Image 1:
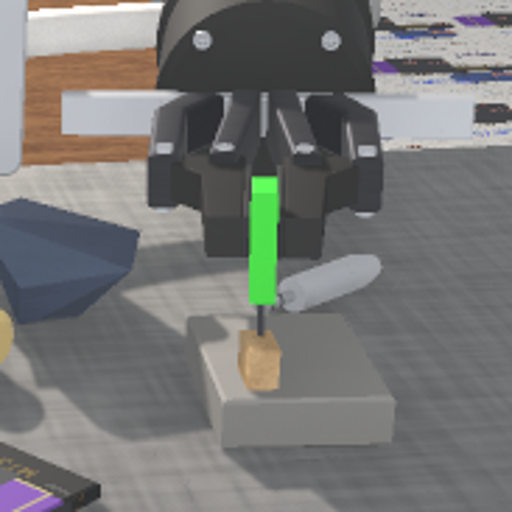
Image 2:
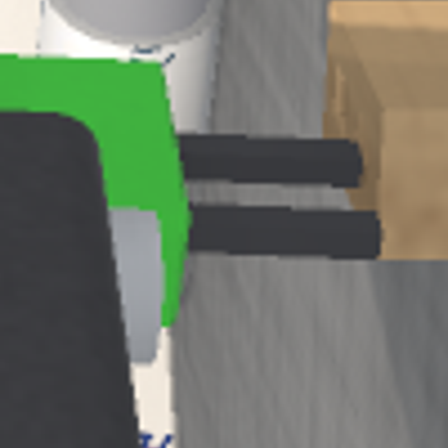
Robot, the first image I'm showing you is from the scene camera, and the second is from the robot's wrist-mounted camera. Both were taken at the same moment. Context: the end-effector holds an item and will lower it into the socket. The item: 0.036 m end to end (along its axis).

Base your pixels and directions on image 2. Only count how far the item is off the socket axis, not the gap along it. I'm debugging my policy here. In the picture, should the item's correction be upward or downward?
Upward

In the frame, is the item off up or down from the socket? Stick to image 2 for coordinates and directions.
down

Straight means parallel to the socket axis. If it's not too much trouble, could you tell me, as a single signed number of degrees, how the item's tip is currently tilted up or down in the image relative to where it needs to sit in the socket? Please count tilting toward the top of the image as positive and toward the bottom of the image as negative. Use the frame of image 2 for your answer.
-2°

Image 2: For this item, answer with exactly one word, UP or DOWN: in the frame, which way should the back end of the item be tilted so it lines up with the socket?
DOWN

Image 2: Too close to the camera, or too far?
Too close.

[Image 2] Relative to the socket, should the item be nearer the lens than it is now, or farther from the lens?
Farther
